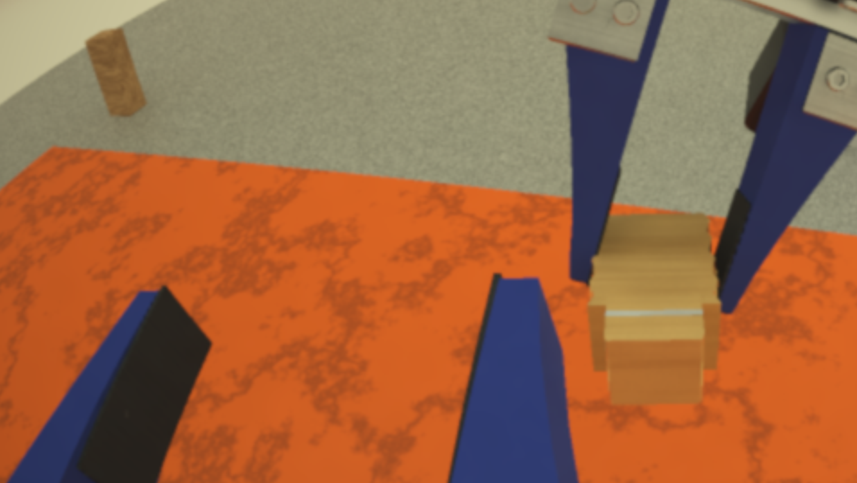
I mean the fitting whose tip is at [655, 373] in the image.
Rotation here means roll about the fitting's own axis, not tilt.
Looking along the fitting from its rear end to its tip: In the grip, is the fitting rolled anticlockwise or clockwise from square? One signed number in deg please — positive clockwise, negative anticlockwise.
18
